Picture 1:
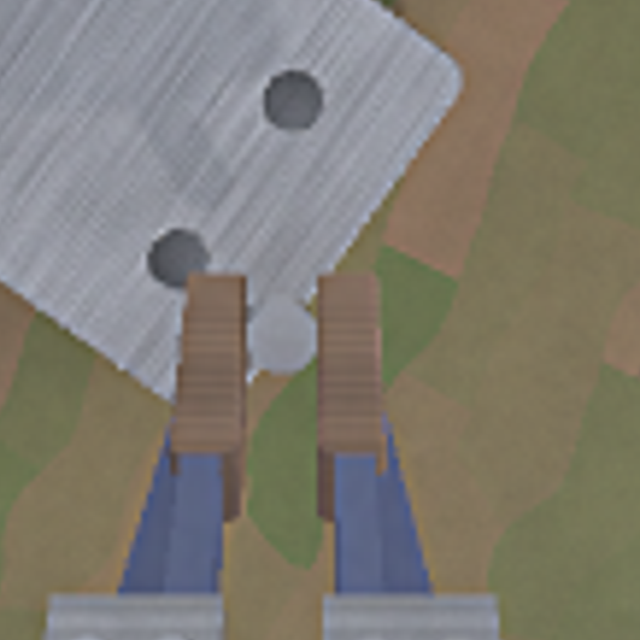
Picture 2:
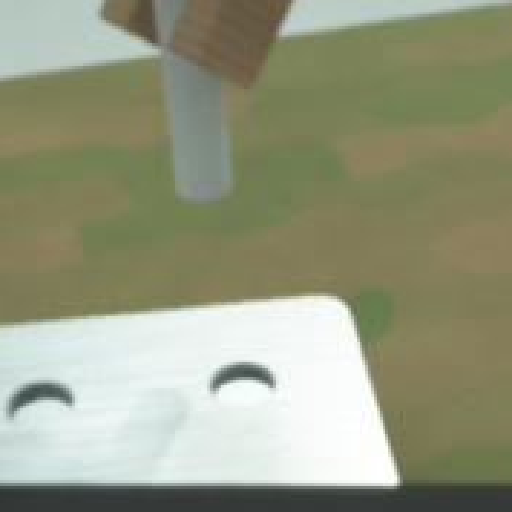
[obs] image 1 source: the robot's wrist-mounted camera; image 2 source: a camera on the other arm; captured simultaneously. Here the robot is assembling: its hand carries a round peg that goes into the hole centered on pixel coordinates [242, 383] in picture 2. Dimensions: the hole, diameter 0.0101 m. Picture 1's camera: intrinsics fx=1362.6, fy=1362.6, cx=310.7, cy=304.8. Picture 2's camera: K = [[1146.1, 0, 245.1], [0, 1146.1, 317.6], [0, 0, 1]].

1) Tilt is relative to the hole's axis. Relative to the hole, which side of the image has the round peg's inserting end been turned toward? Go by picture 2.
Right

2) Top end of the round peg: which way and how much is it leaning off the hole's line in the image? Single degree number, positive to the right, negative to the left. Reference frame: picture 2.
-2°

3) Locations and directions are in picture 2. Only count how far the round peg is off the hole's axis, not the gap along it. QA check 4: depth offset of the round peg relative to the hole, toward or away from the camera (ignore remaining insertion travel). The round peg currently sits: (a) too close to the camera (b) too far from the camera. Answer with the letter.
b

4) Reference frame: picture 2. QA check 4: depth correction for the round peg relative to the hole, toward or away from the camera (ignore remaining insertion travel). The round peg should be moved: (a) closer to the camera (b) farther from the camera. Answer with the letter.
a

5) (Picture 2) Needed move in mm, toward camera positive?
19.6 mm

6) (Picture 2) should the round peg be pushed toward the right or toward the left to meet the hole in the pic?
toward the right

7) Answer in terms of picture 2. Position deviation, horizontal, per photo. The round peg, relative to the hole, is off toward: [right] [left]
Left
